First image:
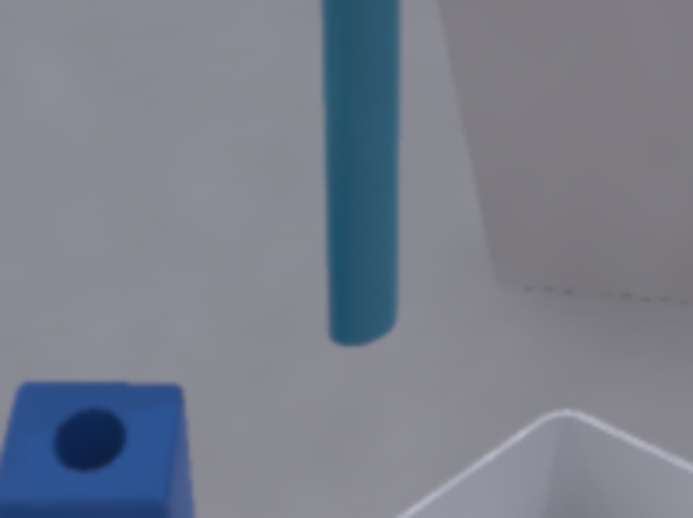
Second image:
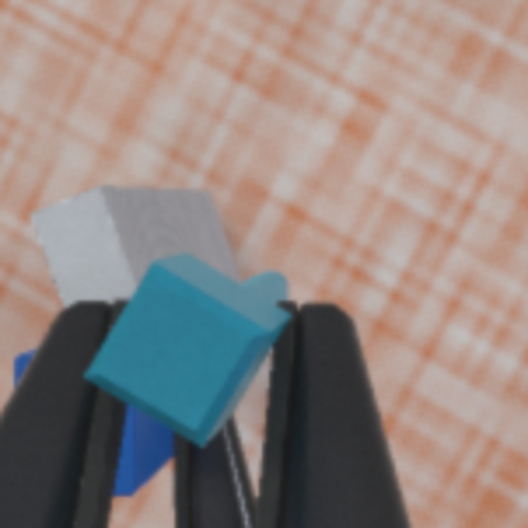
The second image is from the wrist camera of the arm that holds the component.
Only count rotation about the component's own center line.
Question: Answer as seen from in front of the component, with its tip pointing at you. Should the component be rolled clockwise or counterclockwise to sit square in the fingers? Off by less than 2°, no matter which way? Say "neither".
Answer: Clockwise
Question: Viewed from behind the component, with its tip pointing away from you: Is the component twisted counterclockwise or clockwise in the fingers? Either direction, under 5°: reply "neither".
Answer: Clockwise
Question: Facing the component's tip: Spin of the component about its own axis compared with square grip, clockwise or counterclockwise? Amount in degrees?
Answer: Counterclockwise, 31°
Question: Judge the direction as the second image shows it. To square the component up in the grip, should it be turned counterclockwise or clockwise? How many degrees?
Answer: Counterclockwise, 31°
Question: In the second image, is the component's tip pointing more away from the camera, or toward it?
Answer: Away
